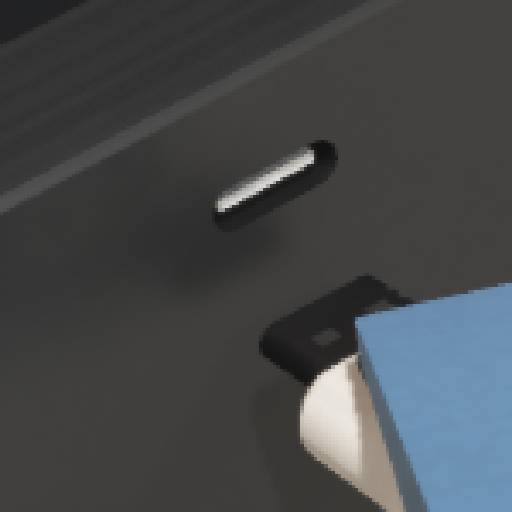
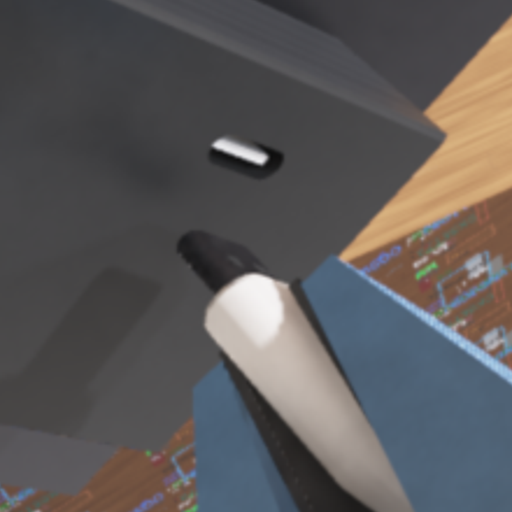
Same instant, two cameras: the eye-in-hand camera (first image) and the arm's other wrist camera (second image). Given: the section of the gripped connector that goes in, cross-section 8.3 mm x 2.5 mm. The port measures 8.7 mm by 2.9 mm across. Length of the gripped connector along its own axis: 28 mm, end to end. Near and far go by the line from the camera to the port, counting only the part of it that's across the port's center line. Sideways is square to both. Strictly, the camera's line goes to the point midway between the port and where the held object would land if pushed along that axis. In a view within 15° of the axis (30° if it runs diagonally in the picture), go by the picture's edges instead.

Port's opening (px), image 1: (275, 186)
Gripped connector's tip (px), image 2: (210, 248)
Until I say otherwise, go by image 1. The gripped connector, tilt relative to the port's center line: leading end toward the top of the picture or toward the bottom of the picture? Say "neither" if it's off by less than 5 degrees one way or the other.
neither
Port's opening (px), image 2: (246, 157)
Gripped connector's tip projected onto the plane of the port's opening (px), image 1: (274, 287)
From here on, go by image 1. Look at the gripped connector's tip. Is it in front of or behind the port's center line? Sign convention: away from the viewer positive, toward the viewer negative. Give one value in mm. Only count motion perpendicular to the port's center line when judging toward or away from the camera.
4.3
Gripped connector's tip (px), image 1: (317, 315)
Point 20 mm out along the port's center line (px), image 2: (429, 342)
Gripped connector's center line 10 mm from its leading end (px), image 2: (295, 341)
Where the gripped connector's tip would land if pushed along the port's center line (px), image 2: (181, 215)
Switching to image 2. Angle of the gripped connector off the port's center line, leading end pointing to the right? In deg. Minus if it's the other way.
0
